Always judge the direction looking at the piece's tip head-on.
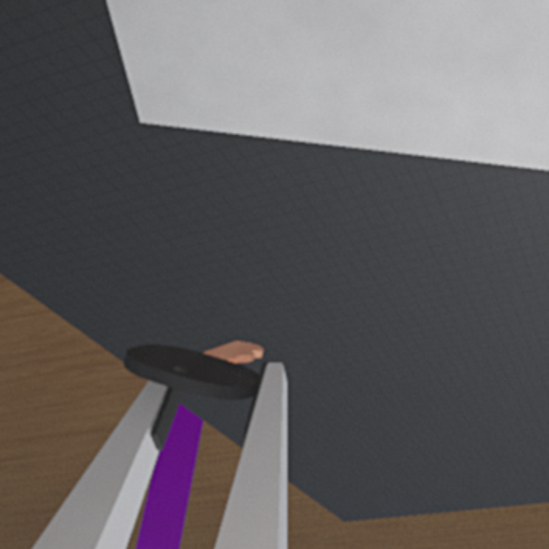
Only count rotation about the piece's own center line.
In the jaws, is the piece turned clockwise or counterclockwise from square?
Counterclockwise
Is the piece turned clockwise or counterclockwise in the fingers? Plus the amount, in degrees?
Counterclockwise, 17°
